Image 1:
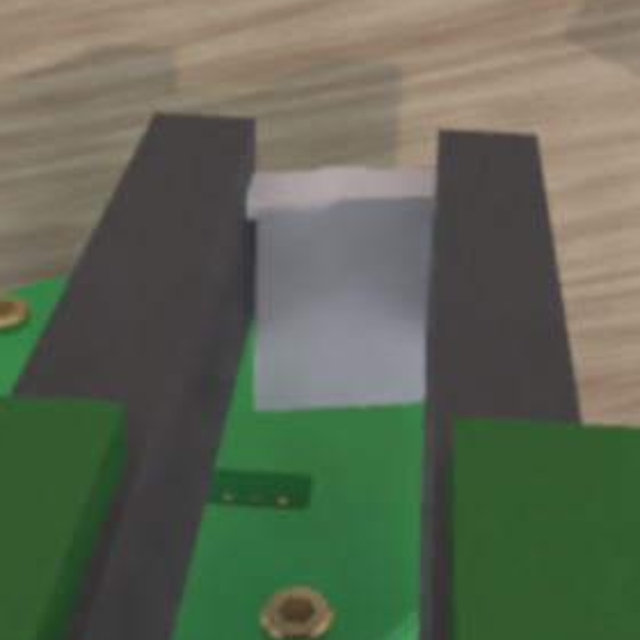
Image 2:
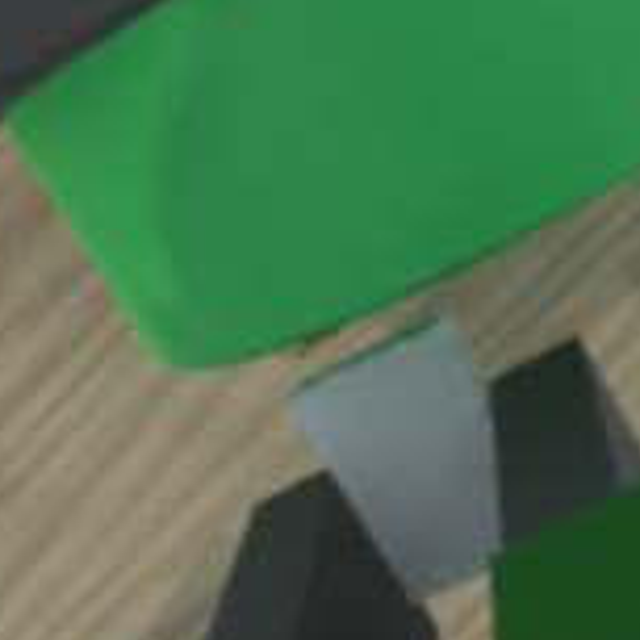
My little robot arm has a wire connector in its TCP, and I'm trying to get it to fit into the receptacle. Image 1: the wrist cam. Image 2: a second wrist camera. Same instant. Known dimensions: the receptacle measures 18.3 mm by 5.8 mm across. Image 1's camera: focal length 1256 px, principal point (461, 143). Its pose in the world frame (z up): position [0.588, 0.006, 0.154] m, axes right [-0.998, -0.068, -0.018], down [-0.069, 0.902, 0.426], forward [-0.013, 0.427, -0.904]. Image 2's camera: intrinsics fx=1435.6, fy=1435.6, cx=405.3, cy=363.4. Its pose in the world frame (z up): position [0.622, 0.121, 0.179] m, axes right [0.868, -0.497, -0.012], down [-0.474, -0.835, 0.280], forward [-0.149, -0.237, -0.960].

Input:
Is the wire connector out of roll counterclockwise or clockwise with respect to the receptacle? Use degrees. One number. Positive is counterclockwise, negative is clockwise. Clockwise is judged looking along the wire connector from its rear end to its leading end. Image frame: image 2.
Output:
11
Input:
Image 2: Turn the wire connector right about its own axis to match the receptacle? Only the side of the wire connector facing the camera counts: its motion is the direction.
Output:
yes
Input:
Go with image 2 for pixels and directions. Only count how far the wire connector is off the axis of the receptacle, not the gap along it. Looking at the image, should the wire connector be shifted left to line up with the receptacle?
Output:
No
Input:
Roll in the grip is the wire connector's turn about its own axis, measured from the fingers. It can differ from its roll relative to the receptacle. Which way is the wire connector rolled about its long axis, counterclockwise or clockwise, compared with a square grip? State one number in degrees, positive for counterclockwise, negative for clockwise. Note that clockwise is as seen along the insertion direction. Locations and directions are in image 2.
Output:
10
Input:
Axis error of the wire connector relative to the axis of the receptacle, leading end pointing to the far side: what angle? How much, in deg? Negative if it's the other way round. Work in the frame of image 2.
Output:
0
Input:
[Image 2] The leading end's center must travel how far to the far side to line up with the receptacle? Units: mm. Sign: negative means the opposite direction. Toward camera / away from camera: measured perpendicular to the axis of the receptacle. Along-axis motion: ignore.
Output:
-5.7
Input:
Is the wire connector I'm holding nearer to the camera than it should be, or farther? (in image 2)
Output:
It's farther than it should be.
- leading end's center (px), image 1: (338, 392)
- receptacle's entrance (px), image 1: (227, 486)
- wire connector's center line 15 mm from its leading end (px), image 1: (342, 274)
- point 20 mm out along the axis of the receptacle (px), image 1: (225, 333)
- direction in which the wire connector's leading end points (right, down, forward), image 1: [-0.07, 0.90, 0.43]
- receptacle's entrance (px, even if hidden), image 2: (411, 216)
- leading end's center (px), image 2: (364, 353)
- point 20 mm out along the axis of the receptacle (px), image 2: (514, 393)
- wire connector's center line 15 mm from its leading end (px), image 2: (439, 477)
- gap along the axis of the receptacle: 10.4 mm
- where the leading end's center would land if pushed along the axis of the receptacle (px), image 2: (311, 265)
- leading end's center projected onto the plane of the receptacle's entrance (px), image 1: (335, 468)
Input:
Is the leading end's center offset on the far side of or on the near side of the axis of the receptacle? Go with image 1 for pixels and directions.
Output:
far side
